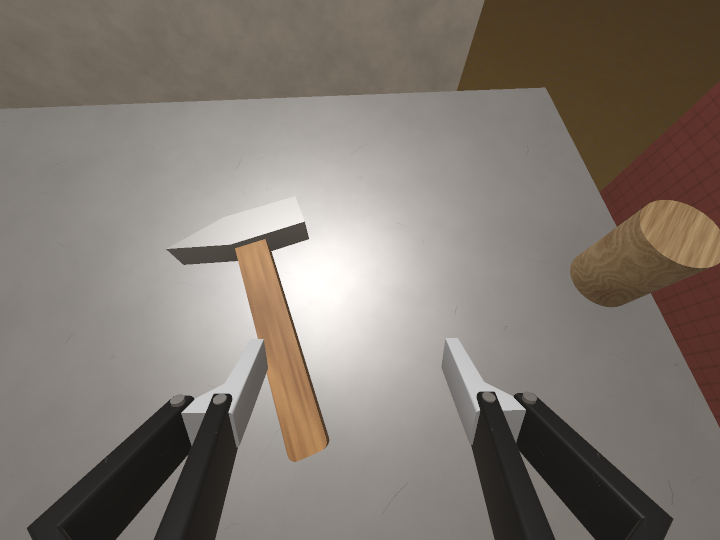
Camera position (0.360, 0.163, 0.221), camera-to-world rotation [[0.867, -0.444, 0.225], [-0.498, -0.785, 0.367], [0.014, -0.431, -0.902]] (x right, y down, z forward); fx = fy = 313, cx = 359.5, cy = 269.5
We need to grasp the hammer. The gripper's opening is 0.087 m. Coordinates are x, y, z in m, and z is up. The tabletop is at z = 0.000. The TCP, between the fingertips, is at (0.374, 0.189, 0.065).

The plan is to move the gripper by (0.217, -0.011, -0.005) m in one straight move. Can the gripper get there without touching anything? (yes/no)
no

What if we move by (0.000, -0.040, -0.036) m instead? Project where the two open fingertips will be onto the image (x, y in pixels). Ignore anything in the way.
(311, 431) and (470, 430)

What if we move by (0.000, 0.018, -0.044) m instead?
(272, 342) and (409, 341)
